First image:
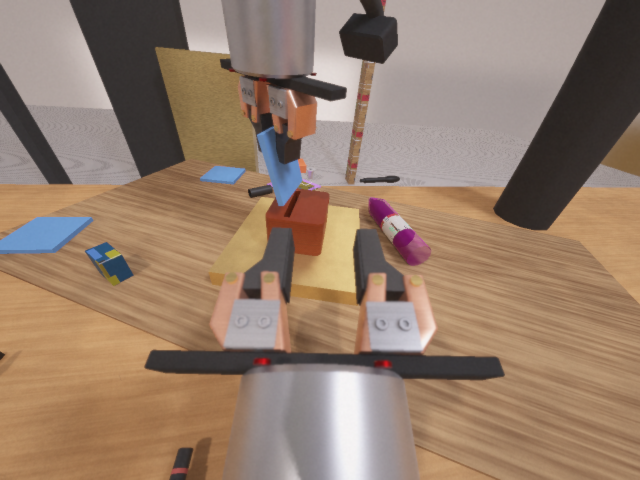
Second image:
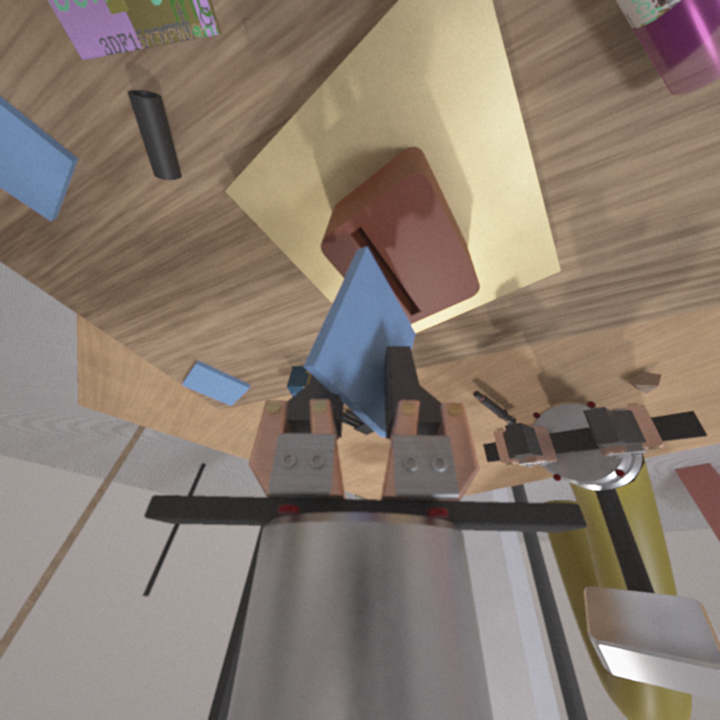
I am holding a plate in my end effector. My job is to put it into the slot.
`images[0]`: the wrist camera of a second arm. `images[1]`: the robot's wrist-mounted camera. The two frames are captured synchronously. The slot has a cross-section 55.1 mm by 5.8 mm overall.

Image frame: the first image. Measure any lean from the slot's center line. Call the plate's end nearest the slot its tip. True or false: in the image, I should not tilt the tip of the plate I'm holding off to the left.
False
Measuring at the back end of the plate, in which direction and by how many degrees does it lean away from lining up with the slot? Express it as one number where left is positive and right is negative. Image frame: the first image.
+14°
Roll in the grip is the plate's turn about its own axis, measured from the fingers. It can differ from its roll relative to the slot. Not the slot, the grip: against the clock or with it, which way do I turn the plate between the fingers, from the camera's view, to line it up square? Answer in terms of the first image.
with
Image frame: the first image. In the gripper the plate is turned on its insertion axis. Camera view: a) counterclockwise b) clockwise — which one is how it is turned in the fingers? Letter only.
a
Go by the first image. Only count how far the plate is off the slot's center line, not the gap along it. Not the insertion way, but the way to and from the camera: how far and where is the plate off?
2.2 mm too close to the camera
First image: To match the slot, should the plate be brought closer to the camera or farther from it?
Farther
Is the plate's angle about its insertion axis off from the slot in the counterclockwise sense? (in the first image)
No.
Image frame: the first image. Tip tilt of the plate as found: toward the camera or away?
As found, the tip is tilted 3° toward the camera.
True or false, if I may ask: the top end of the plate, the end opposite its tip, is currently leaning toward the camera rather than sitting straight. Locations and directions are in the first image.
False
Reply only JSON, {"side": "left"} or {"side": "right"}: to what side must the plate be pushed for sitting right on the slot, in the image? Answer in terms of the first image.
{"side": "right"}
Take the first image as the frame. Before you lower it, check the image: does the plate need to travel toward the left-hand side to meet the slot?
No
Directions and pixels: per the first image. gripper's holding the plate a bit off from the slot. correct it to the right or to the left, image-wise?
to the right
